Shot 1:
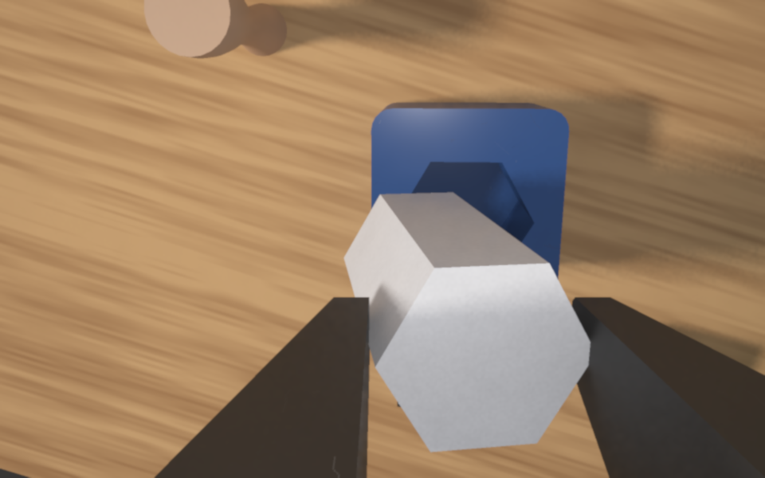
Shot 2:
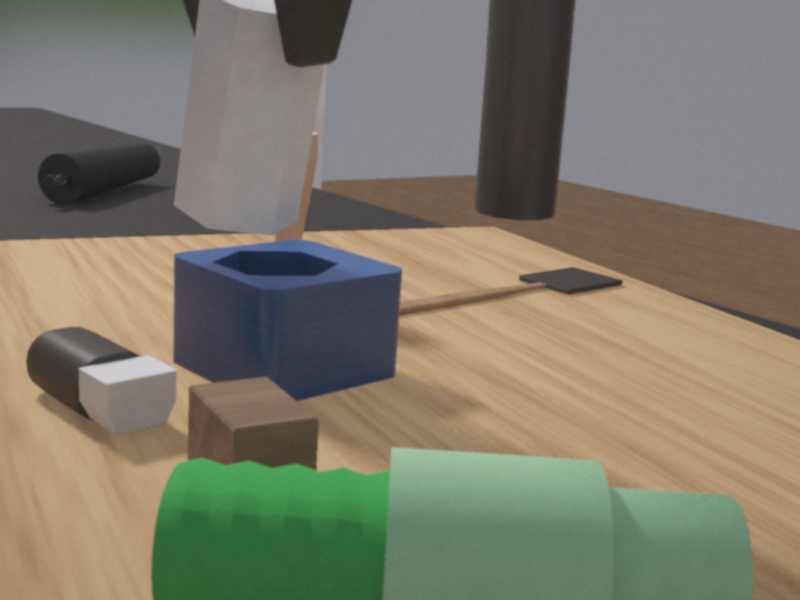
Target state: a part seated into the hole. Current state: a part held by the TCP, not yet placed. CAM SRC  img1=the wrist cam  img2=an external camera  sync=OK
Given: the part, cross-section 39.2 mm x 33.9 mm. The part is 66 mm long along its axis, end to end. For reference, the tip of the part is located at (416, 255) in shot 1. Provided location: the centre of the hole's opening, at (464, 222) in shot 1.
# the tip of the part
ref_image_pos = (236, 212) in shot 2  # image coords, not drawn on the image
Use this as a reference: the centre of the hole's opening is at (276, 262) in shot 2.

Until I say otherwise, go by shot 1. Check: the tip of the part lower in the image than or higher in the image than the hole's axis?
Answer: Lower
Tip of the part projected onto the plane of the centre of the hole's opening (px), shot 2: (235, 256)
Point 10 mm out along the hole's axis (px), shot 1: (466, 230)
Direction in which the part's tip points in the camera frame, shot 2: [-0.20, 0.90, 0.38]
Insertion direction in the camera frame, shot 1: [0.06, -0.26, 0.96]
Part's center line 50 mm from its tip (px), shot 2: (260, 56)
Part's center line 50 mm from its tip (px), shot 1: (464, 325)
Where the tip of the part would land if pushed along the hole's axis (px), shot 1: (416, 241)
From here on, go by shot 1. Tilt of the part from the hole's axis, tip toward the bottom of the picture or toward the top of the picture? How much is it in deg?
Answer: 0°
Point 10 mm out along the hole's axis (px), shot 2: (277, 231)
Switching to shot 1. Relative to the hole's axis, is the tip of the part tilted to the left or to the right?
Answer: Left
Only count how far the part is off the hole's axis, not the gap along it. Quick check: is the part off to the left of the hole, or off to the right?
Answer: It's off to the left.
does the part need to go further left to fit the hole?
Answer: no
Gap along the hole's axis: 14 mm
